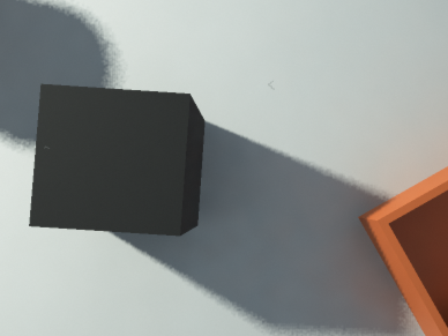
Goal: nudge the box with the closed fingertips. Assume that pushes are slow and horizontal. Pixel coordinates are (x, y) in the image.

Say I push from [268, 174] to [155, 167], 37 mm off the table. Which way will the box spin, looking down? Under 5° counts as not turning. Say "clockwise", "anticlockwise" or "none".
none
